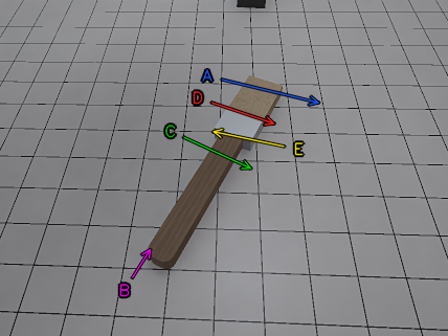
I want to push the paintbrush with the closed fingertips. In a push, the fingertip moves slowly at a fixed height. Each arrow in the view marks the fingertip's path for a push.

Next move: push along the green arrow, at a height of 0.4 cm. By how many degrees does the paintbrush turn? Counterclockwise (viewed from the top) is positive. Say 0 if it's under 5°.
25
